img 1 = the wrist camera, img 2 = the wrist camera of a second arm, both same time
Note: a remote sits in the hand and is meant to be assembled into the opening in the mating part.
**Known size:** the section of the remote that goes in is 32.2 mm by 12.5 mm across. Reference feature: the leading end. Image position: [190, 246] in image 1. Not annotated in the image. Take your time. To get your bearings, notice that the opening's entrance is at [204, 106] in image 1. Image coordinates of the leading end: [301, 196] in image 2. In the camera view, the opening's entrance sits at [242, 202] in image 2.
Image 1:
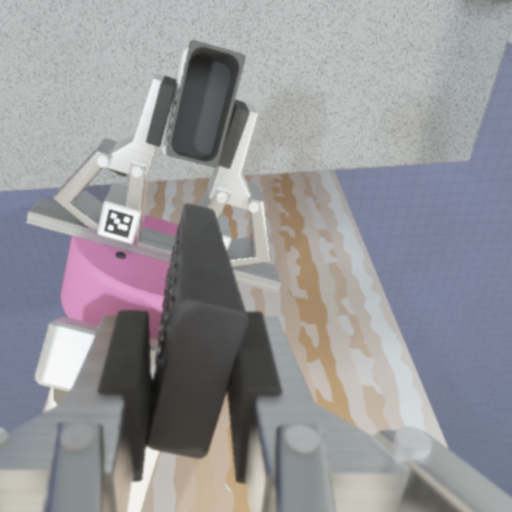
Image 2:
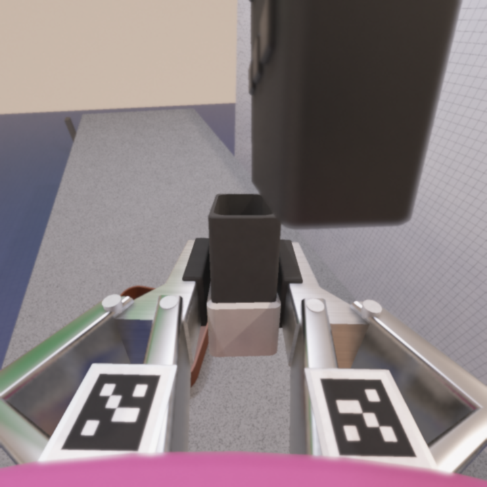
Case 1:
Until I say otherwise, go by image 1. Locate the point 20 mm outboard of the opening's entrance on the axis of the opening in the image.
[208, 104]
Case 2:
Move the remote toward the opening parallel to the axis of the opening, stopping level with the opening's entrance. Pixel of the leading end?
[189, 240]
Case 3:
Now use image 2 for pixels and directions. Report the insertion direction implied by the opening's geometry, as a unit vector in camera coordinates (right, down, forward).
[-0.01, 0.94, 0.35]
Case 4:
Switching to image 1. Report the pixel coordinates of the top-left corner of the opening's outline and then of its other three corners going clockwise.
[192, 43], [242, 57], [215, 164], [168, 152]
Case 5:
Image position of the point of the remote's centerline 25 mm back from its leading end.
[190, 265]
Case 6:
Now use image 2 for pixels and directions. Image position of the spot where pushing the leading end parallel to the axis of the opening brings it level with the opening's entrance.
[295, 260]
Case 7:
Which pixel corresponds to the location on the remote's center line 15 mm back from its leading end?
[309, 79]
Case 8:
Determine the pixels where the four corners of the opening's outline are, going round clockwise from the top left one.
[218, 194], [261, 194], [277, 215], [212, 215]
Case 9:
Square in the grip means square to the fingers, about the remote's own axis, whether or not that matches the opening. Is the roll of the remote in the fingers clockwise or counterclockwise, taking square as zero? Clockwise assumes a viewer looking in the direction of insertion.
clockwise
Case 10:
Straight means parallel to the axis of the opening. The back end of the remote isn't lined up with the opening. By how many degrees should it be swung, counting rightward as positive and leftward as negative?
+2°
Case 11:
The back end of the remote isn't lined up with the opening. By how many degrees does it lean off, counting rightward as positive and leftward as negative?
-2°
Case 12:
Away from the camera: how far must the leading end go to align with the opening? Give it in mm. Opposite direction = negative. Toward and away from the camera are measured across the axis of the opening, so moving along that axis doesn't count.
49
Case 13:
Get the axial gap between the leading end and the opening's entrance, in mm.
11 mm
